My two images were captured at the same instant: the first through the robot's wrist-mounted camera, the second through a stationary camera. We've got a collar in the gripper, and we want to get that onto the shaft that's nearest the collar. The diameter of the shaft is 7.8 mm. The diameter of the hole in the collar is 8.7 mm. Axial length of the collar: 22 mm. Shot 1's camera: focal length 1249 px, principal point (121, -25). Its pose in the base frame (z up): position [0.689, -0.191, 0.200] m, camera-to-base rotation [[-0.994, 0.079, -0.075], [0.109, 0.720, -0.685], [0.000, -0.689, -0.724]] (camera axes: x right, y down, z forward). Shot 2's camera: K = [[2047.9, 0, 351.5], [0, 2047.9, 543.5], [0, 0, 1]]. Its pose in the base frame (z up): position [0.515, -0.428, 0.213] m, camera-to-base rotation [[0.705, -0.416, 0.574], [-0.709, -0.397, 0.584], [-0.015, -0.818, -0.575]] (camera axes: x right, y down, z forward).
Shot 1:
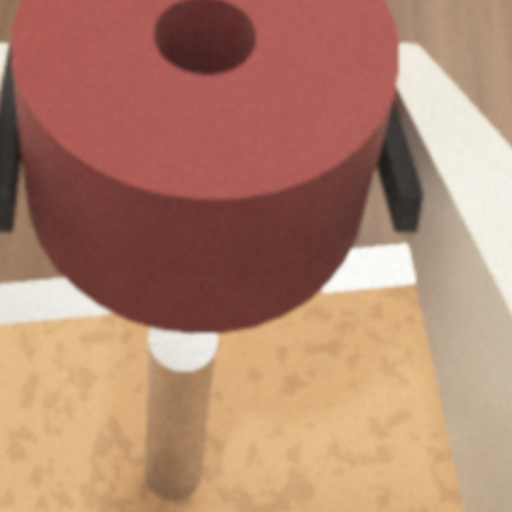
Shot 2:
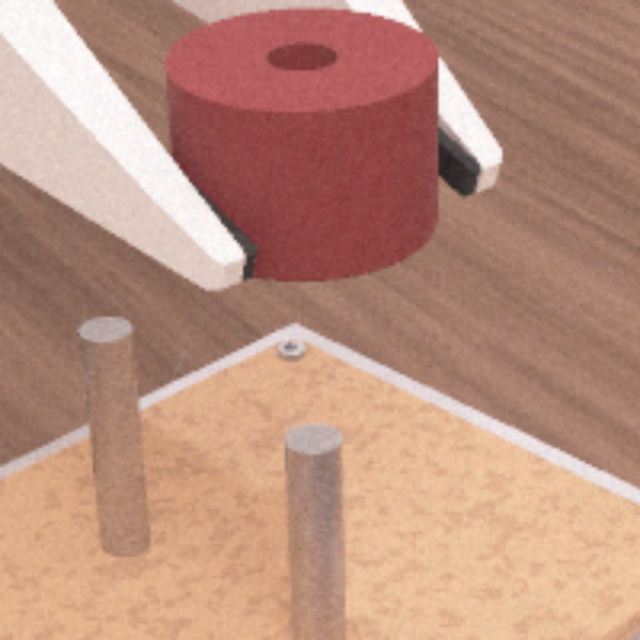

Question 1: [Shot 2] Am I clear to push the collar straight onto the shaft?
Yes. It's lined up and straight, so guide it straight on.
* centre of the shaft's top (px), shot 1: (182, 339)
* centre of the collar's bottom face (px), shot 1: (194, 180)
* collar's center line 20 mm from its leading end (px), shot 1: (204, 47)
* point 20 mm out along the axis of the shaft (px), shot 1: (189, 246)
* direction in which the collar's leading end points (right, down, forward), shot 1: [0.00, 0.69, 0.73]
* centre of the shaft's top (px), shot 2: (313, 438)
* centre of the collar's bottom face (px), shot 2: (307, 222)
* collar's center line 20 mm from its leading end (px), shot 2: (302, 69)
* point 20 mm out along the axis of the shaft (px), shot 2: (309, 306)
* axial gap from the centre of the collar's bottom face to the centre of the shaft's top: 31.9 mm
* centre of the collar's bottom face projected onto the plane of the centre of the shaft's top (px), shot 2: (313, 438)
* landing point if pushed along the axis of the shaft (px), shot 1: (182, 338)
